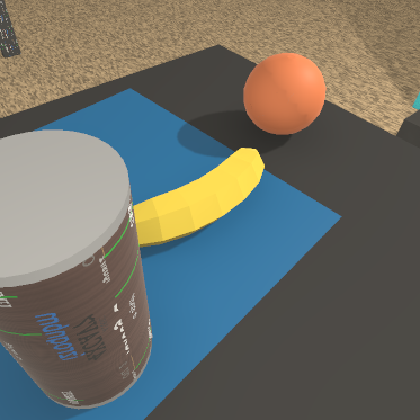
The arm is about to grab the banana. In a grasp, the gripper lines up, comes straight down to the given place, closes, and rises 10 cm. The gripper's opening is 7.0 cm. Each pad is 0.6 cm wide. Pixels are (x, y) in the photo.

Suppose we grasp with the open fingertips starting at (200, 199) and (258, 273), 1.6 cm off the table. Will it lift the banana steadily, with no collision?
No
